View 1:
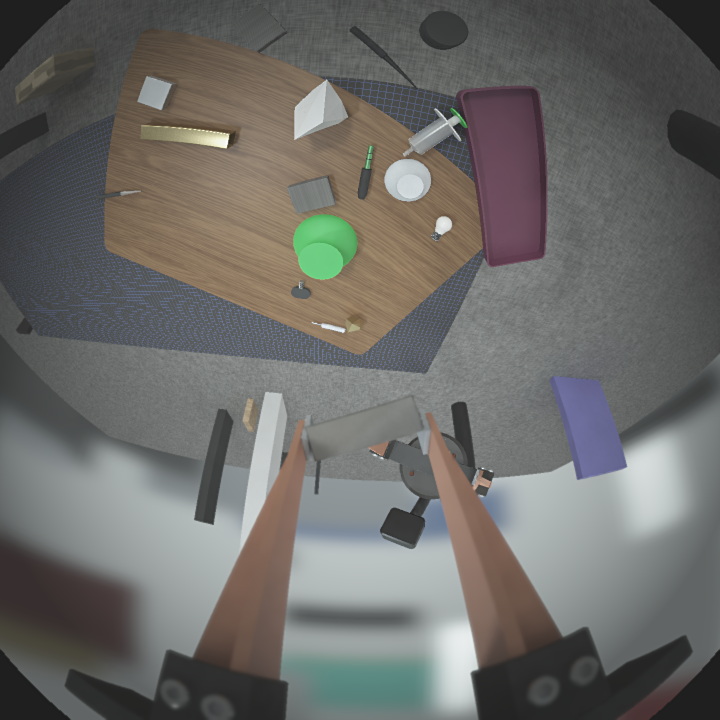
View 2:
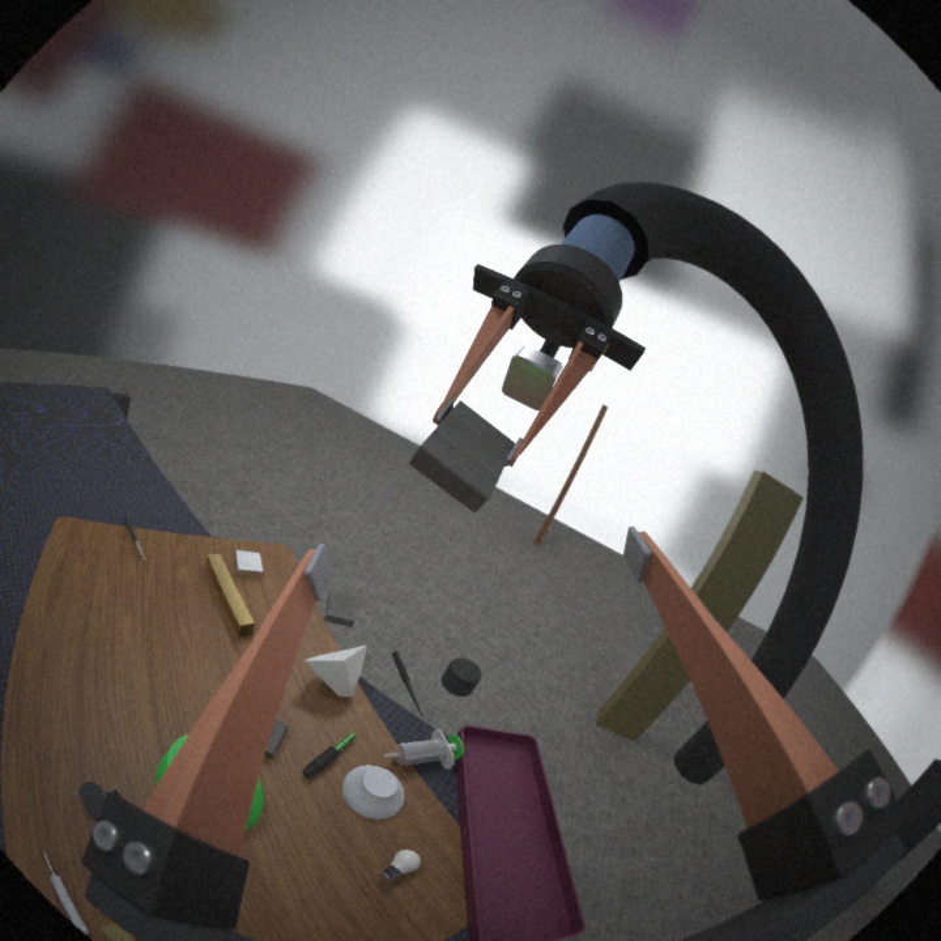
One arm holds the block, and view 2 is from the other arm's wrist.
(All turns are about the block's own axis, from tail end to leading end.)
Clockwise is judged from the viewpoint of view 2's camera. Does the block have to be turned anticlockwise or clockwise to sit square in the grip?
Anticlockwise
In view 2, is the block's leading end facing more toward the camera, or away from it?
Toward
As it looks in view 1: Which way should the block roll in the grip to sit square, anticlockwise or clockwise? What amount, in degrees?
Clockwise, 14°
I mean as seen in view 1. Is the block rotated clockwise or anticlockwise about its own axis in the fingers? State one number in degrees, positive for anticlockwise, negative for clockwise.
14
